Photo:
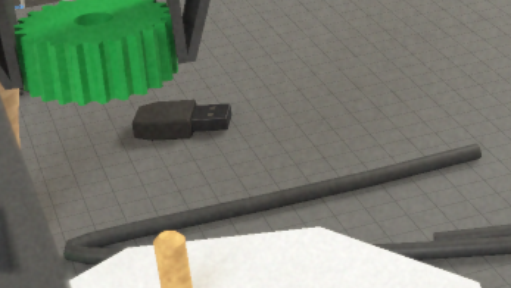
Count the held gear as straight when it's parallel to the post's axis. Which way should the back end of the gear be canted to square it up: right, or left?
It should be canted left.
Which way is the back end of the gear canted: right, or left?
It's canted right.
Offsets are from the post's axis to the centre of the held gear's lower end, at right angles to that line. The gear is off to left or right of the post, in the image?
Left
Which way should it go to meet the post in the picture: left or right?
Right
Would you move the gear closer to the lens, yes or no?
No
